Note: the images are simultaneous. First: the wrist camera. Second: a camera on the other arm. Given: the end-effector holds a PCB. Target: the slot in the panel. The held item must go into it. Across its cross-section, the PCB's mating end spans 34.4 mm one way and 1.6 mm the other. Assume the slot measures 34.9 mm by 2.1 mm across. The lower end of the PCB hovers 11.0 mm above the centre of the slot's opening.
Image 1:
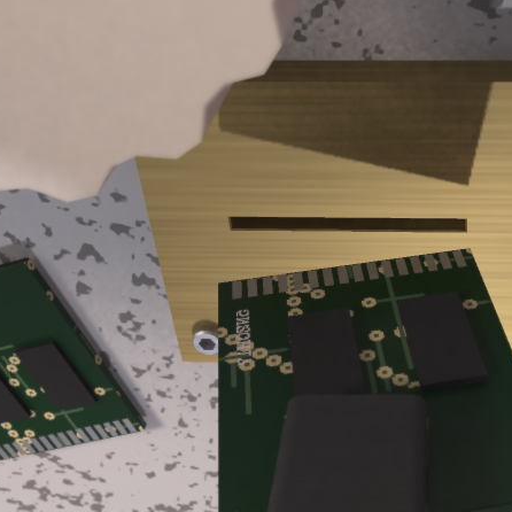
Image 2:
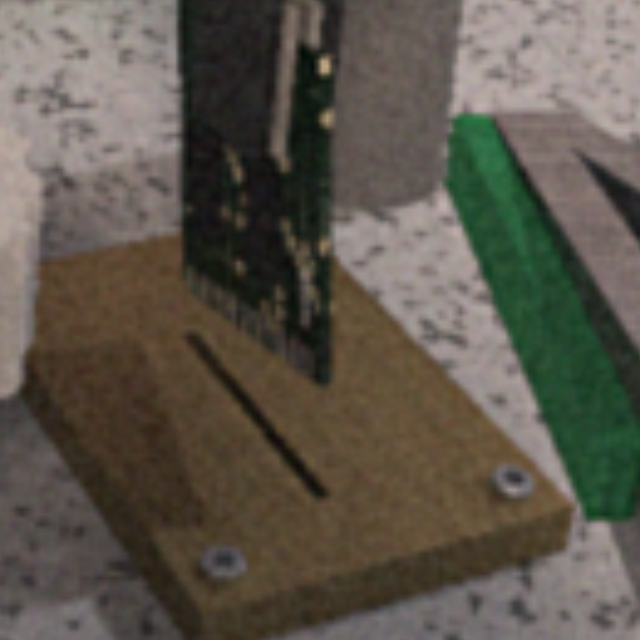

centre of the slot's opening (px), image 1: [347, 224]
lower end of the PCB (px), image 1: [347, 268]
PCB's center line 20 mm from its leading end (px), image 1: [368, 373]
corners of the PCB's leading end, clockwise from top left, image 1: [218, 282], [469, 247], [469, 256], [219, 291]
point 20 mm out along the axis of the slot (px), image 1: [328, 313]
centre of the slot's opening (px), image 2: [251, 409]
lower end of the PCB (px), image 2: [253, 334]
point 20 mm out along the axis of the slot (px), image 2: [267, 281]
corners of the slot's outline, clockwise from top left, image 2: [181, 332], [194, 329], [330, 494], [315, 498]
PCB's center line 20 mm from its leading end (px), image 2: [251, 185]
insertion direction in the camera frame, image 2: [-0.04, 0.89, 0.45]
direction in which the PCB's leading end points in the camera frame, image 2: [0.04, 0.97, 0.24]
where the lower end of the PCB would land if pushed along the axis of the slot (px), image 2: [244, 403]
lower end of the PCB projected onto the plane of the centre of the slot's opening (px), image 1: [356, 222]

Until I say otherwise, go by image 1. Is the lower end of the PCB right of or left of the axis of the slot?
right

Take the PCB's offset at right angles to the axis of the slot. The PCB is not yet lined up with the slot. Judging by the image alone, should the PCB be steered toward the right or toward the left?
Toward the left

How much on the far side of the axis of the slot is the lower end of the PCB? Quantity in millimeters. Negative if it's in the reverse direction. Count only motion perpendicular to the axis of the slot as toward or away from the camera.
-0.6

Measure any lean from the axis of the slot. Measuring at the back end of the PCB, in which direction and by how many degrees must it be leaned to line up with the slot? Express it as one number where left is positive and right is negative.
+13.8°
